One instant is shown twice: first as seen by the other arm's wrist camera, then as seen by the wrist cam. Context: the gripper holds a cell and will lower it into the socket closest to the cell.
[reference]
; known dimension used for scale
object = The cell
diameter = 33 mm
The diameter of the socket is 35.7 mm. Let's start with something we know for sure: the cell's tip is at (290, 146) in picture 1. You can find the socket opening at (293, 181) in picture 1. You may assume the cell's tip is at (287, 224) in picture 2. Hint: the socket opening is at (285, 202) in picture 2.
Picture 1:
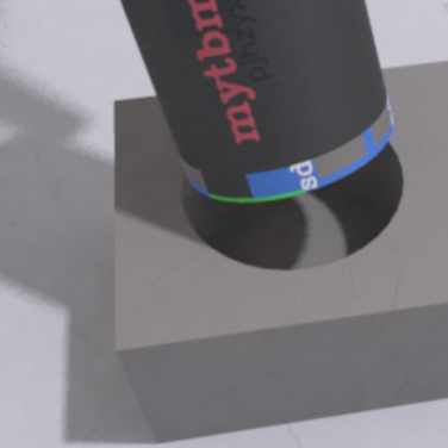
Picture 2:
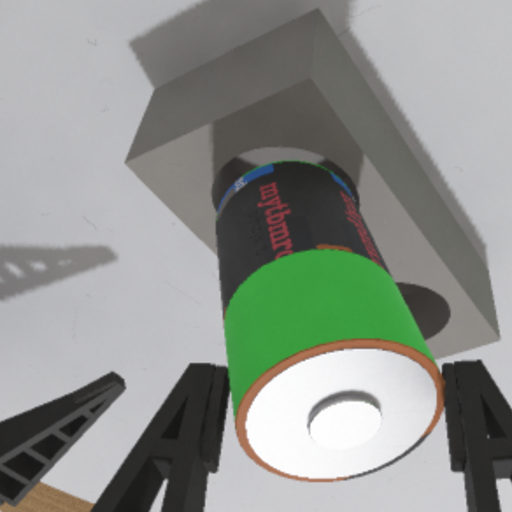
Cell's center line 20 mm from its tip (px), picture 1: (253, 25)
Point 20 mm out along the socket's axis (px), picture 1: (280, 88)
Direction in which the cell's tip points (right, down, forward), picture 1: [0.21, 0.80, 0.57]
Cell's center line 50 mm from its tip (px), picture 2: (329, 372)
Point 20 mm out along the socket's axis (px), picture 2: (277, 269)
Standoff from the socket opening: 7.0 mm
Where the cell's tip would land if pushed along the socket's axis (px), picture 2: (289, 202)
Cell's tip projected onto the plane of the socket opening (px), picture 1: (294, 177)

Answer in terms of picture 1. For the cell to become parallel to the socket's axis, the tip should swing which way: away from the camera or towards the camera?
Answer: Away

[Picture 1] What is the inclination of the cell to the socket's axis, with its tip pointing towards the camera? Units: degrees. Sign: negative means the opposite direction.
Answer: 20

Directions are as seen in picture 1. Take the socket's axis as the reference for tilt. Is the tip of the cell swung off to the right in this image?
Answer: Yes.

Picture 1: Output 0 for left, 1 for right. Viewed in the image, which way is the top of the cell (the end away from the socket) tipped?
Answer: 0

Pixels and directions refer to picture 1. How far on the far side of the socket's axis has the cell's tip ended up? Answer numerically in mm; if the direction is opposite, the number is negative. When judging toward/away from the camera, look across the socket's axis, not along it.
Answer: 1.0

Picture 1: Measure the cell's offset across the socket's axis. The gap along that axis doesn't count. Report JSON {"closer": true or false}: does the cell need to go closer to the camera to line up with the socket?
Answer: {"closer": true}

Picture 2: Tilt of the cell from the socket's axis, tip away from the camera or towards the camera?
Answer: Away

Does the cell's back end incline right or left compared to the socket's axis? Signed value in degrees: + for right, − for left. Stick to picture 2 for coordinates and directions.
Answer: 11
